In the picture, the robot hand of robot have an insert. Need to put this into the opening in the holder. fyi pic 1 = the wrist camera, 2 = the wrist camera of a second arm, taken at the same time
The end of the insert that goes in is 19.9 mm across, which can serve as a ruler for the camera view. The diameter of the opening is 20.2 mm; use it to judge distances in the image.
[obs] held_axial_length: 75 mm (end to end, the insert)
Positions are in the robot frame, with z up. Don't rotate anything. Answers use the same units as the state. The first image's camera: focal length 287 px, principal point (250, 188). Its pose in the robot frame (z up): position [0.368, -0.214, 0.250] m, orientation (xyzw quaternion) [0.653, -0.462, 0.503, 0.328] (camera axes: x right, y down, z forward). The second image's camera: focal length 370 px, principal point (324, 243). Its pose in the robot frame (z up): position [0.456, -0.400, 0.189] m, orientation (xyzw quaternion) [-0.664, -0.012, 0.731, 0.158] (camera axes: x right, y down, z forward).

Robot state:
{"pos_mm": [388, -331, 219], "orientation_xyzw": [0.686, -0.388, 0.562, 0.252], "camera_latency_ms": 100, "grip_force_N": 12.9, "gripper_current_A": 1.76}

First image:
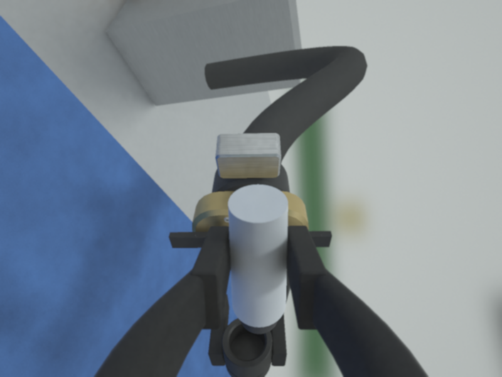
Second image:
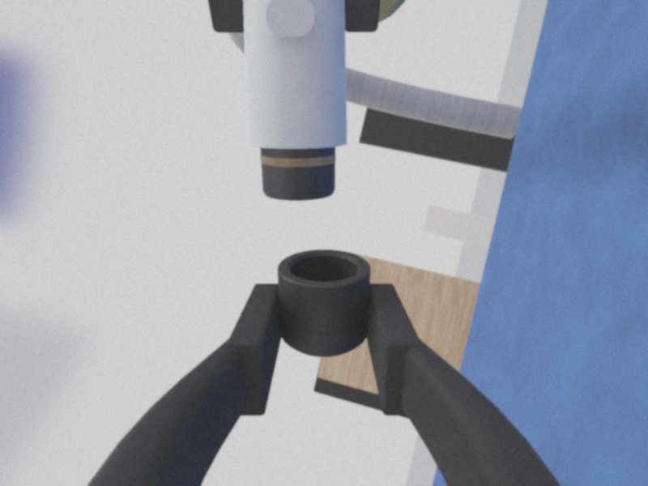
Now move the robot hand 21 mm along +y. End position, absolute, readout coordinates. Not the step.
[388, -310, 219]
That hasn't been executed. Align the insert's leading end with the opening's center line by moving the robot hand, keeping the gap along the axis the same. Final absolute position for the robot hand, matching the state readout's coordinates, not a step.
[386, -329, 213]
